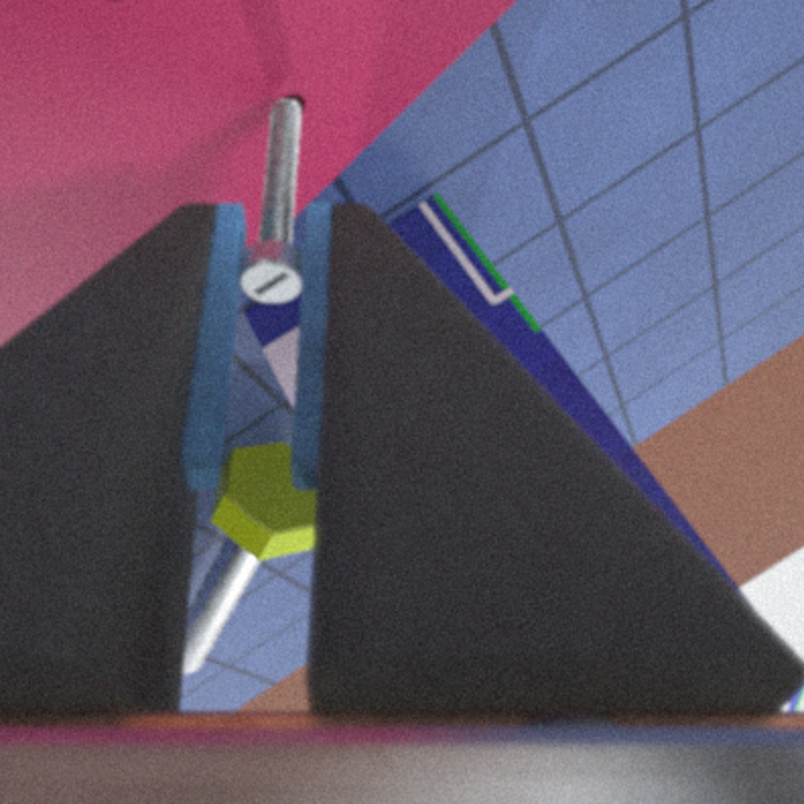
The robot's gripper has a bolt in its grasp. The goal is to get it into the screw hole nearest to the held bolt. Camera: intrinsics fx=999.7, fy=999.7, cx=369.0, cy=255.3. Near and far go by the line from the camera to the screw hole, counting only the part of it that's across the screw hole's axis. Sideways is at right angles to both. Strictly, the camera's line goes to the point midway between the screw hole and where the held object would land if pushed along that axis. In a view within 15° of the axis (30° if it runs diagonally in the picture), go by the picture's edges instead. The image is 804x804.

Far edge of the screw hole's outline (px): (297, 116)
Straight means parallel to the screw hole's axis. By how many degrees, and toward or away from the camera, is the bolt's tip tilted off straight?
12 degrees, away from the camera.
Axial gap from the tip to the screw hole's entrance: 2.1 mm
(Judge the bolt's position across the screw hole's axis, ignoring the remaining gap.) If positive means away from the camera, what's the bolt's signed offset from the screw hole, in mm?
-2.1 mm
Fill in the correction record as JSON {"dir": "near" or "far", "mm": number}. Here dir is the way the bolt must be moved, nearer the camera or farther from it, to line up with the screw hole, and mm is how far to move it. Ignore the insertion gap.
{"dir": "far", "mm": 2.1}
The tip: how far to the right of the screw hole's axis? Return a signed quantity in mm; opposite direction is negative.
-0.5
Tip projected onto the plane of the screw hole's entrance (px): (278, 97)
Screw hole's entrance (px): (290, 107)
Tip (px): (286, 109)
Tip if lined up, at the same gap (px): (298, 119)
